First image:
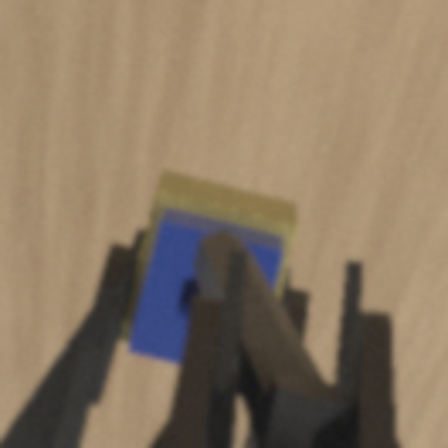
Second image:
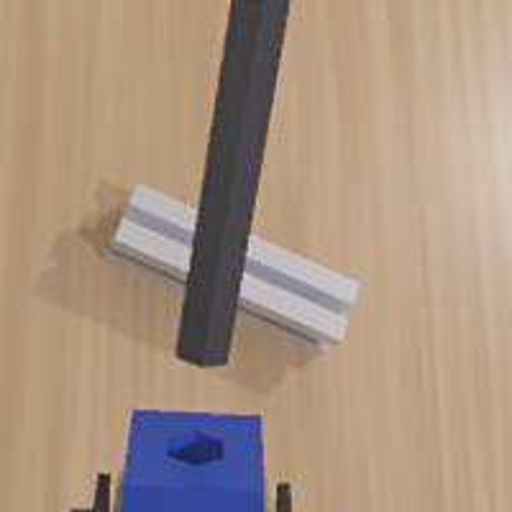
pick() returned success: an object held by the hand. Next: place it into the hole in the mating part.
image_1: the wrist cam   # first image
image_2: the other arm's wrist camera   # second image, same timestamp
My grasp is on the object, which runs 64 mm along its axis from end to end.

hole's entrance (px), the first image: (205, 301)
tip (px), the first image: (220, 257)
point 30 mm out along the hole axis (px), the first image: (195, 379)
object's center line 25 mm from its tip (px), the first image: (246, 312)
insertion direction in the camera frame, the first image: [-0.02, 0.02, 1.00]
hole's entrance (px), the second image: (195, 448)
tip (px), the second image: (201, 356)
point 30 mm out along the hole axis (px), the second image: (208, 167)
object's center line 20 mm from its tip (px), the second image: (231, 175)
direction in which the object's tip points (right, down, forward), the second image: [-0.14, 0.94, 0.31]
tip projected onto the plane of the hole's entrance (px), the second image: (198, 416)
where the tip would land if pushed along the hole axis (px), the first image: (222, 243)
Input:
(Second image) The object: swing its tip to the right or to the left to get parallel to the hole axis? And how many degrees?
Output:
6° right
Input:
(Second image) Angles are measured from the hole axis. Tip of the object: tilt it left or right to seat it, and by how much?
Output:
Right by 6°
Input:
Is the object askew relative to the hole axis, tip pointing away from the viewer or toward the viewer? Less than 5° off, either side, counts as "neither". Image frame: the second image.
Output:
neither
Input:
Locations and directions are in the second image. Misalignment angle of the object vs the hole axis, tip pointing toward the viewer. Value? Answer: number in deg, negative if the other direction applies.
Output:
2
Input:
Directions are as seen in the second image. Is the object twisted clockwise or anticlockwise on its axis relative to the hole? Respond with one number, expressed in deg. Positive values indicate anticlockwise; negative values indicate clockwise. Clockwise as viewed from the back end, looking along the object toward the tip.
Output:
1
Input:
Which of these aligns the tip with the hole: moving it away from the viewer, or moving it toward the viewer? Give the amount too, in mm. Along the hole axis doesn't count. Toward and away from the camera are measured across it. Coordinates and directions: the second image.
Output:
6.5 mm toward
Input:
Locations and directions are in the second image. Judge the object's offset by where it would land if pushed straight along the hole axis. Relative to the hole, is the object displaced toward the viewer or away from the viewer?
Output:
Away from the viewer
